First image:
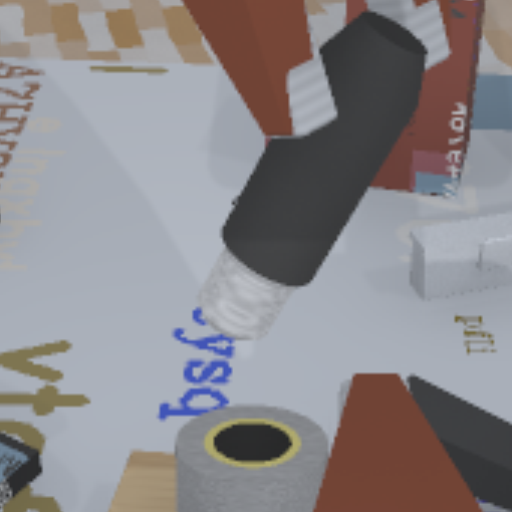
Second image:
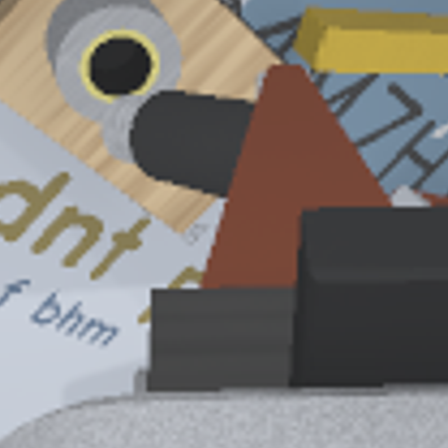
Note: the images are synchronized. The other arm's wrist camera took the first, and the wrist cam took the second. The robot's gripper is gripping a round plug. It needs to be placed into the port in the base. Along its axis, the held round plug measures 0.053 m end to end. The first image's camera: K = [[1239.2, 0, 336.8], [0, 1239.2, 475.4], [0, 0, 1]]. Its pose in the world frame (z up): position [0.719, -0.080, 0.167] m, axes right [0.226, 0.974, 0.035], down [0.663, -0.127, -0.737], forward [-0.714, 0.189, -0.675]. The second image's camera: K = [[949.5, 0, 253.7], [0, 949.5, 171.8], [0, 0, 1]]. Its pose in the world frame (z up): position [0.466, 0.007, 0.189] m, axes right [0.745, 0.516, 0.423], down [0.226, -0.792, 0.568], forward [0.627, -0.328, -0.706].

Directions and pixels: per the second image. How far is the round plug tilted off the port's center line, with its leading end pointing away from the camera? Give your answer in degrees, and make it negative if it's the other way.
7.7

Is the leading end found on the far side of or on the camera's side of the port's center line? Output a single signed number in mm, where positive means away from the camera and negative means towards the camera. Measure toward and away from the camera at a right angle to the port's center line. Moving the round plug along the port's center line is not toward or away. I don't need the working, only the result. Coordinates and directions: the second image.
1.0

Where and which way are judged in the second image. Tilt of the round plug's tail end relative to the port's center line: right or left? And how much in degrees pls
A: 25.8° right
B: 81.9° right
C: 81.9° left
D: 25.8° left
A

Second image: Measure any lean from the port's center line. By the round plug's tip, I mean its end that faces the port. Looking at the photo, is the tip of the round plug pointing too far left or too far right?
It's pointing too far left.

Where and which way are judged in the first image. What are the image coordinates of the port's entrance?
(252, 442)

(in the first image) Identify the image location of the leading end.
(228, 322)

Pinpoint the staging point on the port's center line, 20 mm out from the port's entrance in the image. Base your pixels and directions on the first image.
(253, 335)

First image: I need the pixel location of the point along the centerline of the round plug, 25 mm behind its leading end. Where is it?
(301, 195)

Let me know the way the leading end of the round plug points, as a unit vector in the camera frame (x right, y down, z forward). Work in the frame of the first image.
[-0.48, 0.69, 0.53]

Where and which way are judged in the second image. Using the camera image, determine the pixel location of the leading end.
(126, 126)

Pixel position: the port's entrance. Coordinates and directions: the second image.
(120, 66)

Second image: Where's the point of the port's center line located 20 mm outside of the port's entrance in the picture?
(141, 108)

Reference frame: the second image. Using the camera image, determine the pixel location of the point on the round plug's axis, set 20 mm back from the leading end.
(188, 139)

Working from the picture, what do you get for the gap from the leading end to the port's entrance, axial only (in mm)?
21.7

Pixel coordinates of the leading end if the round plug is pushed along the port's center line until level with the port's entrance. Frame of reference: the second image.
(103, 79)

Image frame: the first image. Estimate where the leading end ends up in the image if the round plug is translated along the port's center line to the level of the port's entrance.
(228, 438)

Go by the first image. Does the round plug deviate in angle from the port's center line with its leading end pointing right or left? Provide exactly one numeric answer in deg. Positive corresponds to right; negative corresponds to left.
-26.0

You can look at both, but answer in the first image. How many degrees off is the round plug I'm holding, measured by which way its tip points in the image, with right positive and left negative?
-26.0°
